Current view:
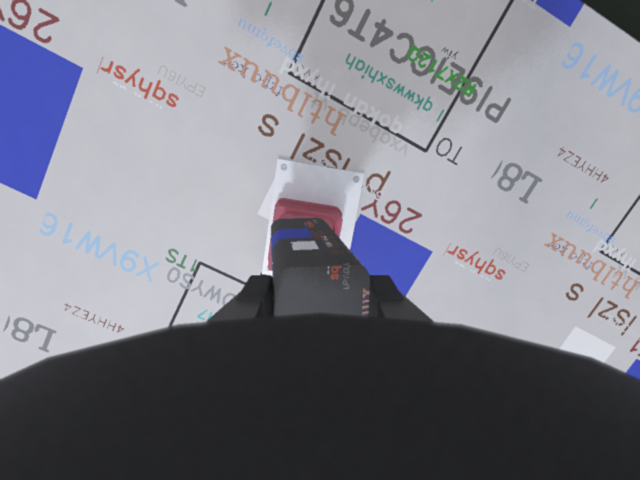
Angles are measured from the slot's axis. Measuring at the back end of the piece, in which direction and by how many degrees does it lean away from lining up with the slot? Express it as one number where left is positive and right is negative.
-6°
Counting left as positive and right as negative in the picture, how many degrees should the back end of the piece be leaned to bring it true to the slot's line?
6°
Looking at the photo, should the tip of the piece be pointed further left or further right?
It should be pointed further right.
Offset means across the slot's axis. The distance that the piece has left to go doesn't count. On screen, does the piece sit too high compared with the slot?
Yes
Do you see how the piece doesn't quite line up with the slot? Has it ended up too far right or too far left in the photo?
It's ended up too far left.
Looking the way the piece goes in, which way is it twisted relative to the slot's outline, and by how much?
Counterclockwise, 9°
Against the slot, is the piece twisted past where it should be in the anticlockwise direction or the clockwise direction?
anticlockwise
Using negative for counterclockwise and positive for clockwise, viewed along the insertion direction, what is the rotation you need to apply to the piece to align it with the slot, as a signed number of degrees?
+9°
